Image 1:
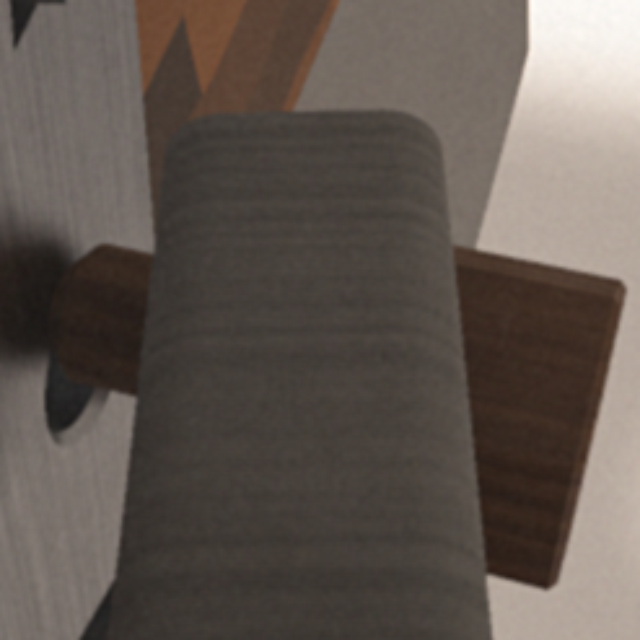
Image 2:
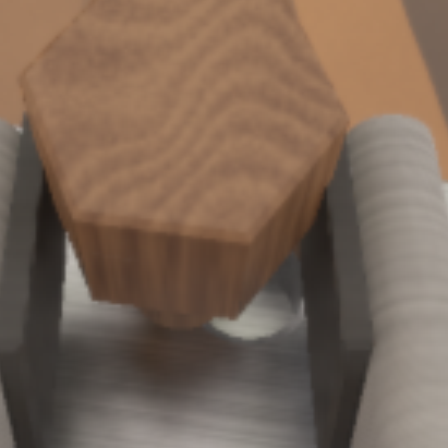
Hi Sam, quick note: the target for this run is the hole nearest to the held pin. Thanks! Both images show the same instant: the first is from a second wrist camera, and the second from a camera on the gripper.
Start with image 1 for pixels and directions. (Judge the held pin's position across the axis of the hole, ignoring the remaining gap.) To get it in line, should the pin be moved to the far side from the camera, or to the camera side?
To the far side from the camera, 5.1 mm.

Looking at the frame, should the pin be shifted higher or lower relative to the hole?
Lower
